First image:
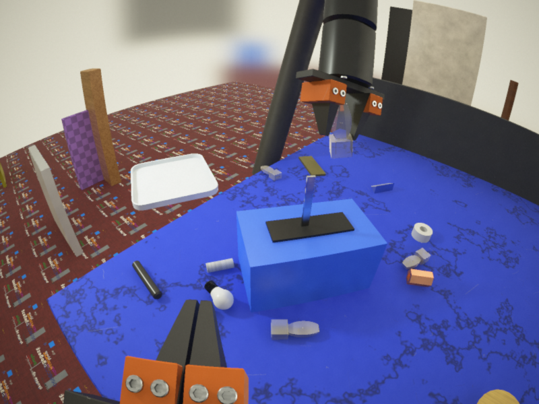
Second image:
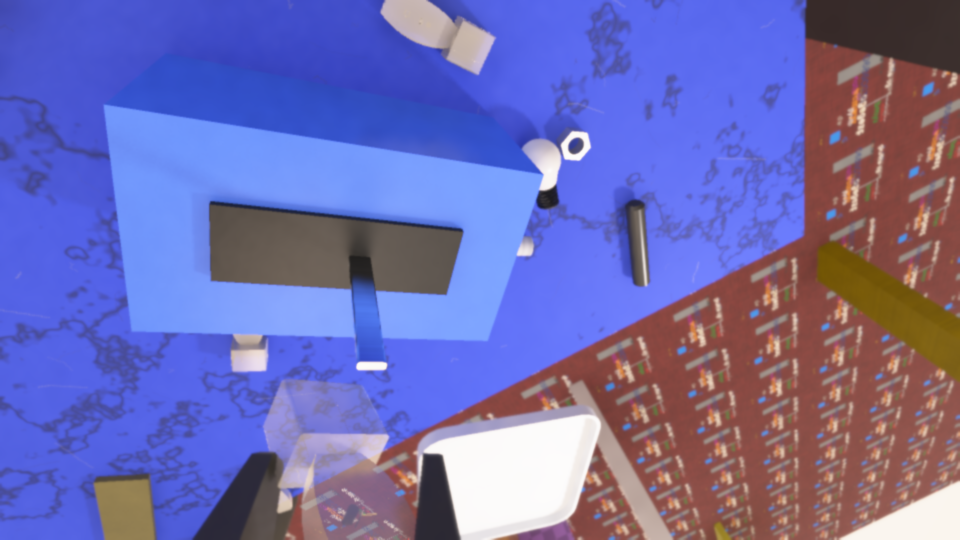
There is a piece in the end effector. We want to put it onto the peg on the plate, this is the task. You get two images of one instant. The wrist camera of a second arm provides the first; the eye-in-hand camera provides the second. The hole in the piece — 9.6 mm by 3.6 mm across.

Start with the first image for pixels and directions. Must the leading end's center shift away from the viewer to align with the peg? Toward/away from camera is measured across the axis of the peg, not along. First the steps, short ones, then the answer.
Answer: The first image: leading end at (340, 153), peg at (311, 176)
The second image: leading end at (314, 405), peg at (371, 366)
Let g be the gap along the axis, d the offset away from the first image's camera, and s the offset to the right in the first image
s ≈ 24.8 mm
In the first image it looks 24.1 mm out along the axis: 0.88 g + 0.47 d - 0.02 s = 24.1
In the second image it looks -13.6 mm across the axis (right is positive): -0.64 d - 0.77 s = -13.6
Solving: g = 32.5 mm, d = -8.6 mm
So: Yes

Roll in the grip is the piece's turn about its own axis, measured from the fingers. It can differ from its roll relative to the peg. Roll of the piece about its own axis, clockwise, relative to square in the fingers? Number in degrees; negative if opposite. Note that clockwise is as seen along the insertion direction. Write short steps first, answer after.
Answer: Across its leading end, its midline runs from (330, 154) to (351, 152)
Square in the fingers, that would run from (332, 157) to (349, 150)
So it's rolled about 28° clockwise
So: 28

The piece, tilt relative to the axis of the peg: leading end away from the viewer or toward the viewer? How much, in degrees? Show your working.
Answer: If it were straight, the piece would be seen about 67° from end-on
It's seen about 54° from end-on
Its tail end leans 67 - 54 = 13° toward the viewer, so its leading end points away from the viewer
So: Away, 13 degrees

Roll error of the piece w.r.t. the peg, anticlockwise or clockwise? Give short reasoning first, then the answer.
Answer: Across its leading end, its midline runs from (330, 154) to (351, 152)
Matched to the peg, that would run from (331, 156) to (350, 151)
So it's rolled about 16° clockwise
So: Clockwise

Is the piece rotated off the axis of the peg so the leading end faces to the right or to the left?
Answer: Right

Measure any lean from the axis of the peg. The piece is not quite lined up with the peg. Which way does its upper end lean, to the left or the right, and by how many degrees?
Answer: To the left, 8°

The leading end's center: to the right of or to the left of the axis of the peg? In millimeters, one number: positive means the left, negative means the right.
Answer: -24.8

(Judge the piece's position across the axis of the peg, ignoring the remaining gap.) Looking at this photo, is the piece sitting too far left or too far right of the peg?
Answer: It's sitting too far right.

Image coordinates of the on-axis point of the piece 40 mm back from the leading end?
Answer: (340, 115)

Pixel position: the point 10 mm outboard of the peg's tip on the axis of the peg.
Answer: (312, 167)

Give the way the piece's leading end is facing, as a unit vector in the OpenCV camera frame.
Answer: [0.15, 0.70, 0.70]

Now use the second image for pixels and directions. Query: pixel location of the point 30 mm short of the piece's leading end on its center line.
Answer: (354, 509)

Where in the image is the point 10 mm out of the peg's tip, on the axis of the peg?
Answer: (374, 389)

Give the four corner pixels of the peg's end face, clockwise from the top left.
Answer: (357, 362), (387, 362), (385, 369), (356, 369)

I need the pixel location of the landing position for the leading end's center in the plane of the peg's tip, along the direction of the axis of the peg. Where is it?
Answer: (316, 316)

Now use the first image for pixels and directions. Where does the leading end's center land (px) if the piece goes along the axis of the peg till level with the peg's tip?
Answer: (335, 184)

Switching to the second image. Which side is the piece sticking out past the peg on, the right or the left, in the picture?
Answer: left
